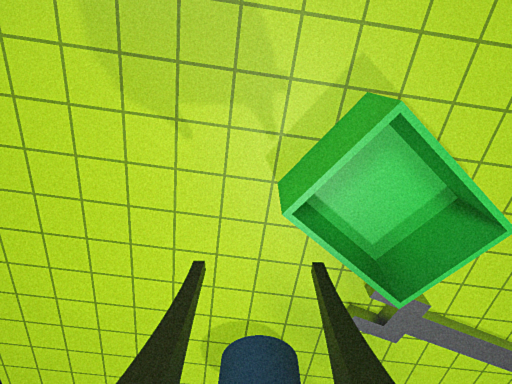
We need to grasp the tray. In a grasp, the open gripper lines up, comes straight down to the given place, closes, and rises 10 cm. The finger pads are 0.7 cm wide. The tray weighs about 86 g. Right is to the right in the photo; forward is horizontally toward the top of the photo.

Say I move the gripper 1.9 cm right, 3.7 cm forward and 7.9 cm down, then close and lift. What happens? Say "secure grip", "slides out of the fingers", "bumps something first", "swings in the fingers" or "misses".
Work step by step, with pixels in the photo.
Open fingertips: (251, 141) and (324, 142)
Their height above the table: 1.0 cm
Way in: a finger hits the tray at (346, 162).
Answer: bumps something first

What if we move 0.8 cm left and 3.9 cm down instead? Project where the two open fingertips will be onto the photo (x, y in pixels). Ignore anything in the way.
(203, 221) and (286, 222)

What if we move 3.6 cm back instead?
(210, 321) and (305, 323)
